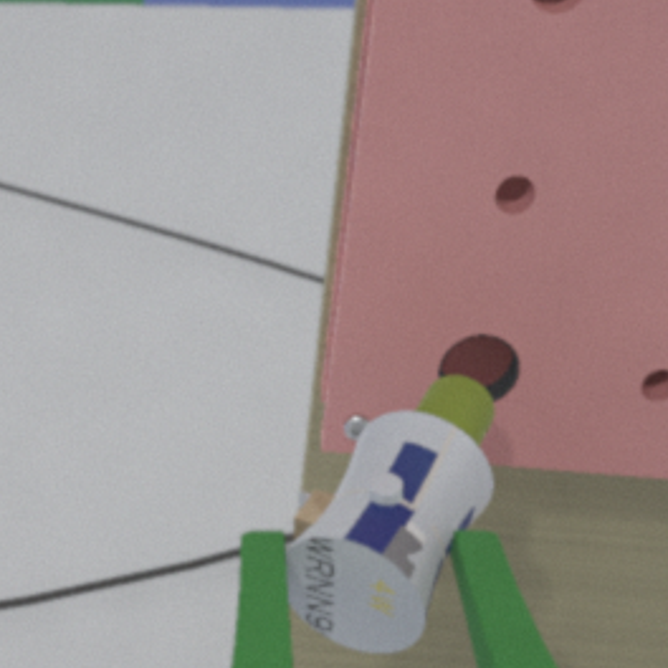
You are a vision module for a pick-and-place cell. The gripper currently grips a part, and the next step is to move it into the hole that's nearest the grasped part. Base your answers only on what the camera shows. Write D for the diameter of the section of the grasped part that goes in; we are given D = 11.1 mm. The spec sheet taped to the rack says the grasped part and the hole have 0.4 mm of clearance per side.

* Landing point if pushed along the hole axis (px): (454, 367)
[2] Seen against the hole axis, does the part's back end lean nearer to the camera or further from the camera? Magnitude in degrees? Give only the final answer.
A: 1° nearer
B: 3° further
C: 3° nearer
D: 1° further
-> B
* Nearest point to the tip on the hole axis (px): (486, 407)
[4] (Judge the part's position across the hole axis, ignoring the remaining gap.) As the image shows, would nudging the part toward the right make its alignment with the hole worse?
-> No
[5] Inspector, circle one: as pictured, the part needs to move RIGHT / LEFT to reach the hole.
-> Right
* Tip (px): (461, 403)
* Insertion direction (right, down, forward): [0.05, -0.61, 0.79]
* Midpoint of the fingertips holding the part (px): (367, 542)
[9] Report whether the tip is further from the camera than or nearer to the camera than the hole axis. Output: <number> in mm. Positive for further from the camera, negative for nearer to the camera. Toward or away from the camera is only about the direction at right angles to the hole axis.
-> -1.6
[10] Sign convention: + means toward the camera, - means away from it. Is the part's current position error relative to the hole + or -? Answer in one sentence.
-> The error is +.
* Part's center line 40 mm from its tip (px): (361, 578)
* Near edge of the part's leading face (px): (454, 375)
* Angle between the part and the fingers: 30°
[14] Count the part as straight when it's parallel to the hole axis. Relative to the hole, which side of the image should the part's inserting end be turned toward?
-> Left
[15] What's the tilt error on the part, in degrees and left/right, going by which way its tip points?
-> 25° right
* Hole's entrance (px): (479, 371)
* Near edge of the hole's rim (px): (472, 339)
